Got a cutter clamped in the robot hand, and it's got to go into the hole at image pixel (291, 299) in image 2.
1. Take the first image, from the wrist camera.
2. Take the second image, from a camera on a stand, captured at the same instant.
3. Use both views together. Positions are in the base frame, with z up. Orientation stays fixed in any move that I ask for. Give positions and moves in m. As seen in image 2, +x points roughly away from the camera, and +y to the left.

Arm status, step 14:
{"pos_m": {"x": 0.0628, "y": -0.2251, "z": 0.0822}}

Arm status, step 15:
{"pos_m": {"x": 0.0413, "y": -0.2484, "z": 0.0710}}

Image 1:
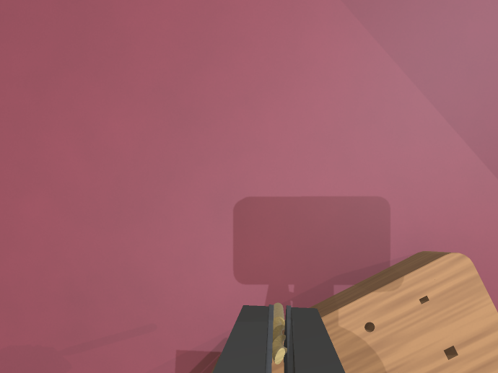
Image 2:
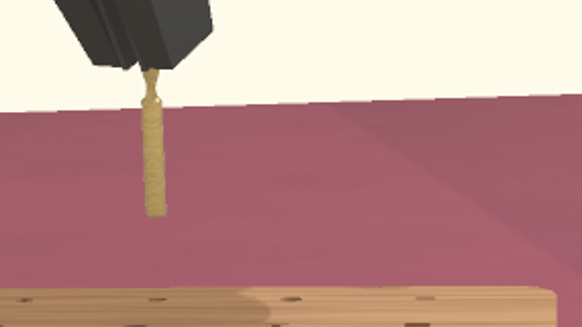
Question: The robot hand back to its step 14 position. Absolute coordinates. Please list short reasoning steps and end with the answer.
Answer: Now at {"x": 0.0413, "y": -0.2484, "z": 0.0710}
Move by {"x": 0.0215, "y": 0.0233, "z": 0.0112}
x: 0.0413 + 0.0215 = 0.0628
y: -0.2484 + 0.0233 = -0.2251
z: 0.0710 + 0.0112 = 0.0822
Answer: {"x": 0.0628, "y": -0.2251, "z": 0.0822}
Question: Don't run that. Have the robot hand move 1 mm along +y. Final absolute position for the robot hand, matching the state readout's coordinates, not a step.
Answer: {"x": 0.0413, "y": -0.2474, "z": 0.0710}
